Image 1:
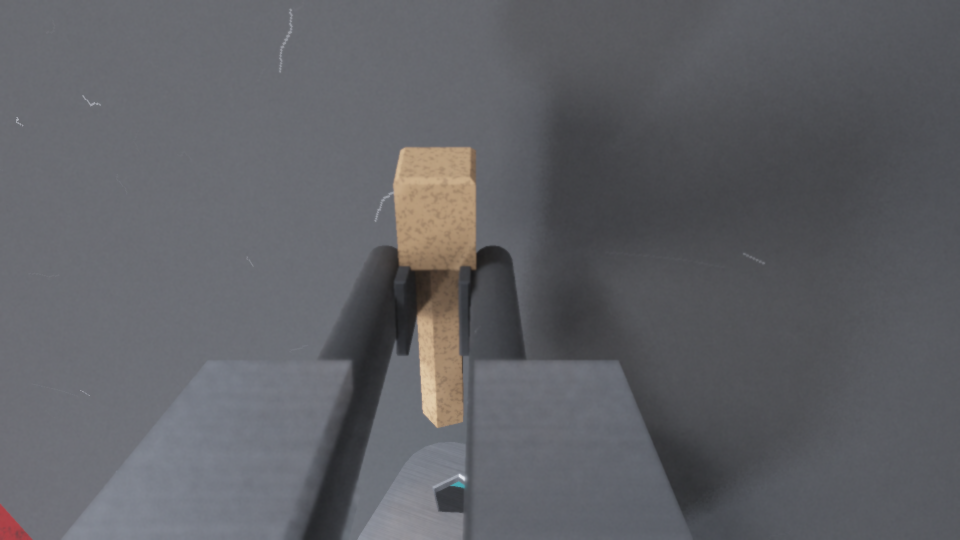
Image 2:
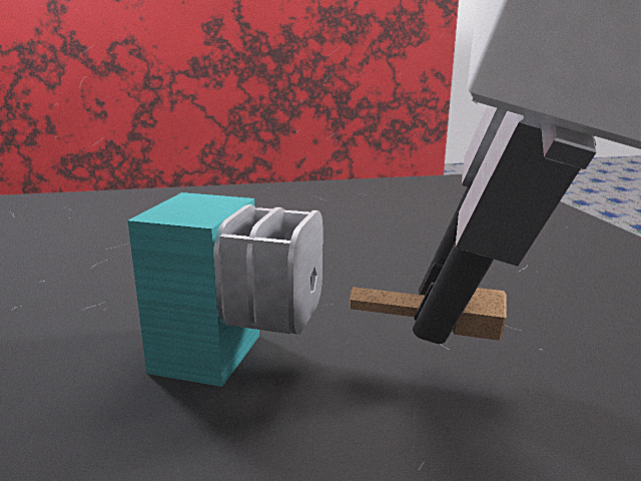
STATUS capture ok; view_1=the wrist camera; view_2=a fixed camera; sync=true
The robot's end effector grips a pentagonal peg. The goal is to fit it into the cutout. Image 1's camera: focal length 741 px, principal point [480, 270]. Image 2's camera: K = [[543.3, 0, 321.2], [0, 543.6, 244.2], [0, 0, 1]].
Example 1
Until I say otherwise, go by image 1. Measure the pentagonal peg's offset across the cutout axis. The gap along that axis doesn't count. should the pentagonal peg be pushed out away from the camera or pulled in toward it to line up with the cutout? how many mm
pulled in toward the camera, 10.9 mm
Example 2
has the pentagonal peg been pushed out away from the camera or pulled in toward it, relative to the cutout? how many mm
pushed out away from the camera, 10.9 mm
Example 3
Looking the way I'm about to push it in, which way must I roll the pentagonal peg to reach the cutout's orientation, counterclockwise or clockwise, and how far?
Clockwise, 22°.
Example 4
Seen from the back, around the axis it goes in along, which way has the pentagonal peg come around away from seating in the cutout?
Counterclockwise
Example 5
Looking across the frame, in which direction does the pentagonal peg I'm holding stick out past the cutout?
To the left.
